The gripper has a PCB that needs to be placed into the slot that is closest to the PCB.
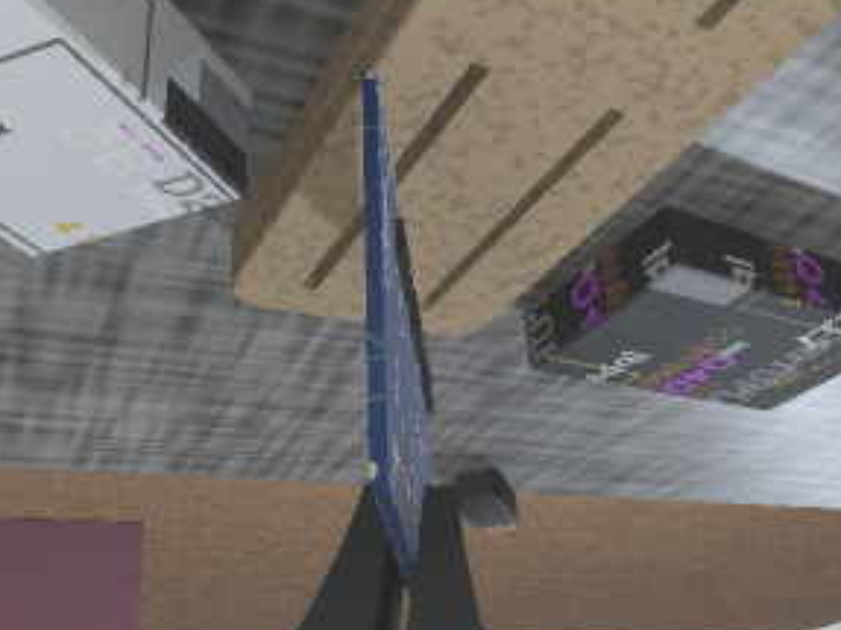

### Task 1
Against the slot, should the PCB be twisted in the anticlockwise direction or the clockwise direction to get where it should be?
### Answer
clockwise

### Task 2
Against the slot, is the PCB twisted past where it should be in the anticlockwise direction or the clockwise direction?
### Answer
anticlockwise

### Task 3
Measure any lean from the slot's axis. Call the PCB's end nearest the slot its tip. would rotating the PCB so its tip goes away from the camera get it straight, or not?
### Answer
no

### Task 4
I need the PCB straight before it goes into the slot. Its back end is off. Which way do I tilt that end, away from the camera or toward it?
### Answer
Away from the camera.

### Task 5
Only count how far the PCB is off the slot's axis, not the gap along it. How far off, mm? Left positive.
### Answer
-2.0 mm
